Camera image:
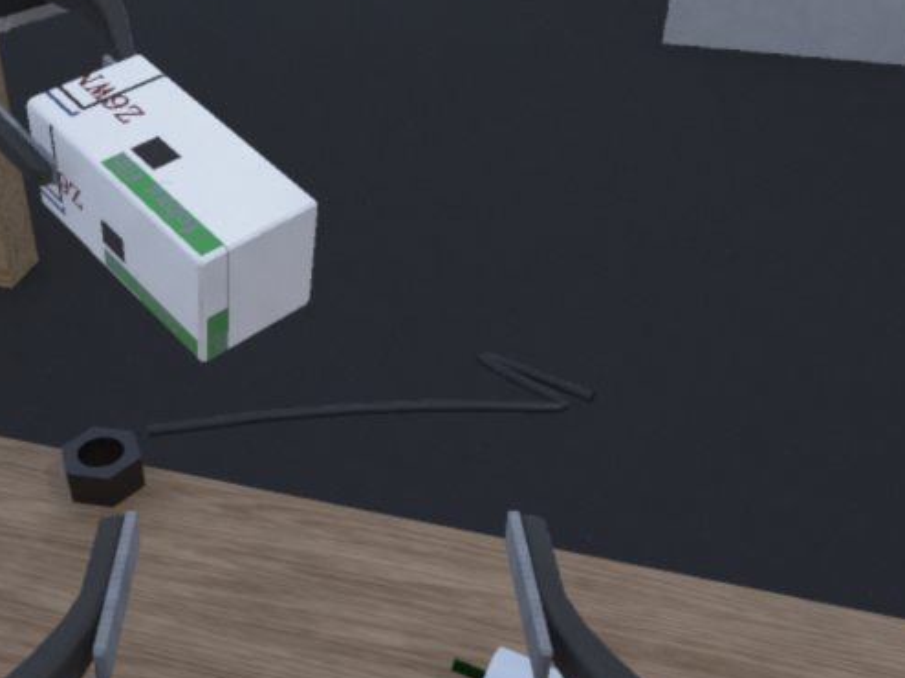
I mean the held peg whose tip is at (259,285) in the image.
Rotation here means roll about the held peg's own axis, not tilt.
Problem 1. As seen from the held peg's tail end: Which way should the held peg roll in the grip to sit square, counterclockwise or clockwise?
counterclockwise
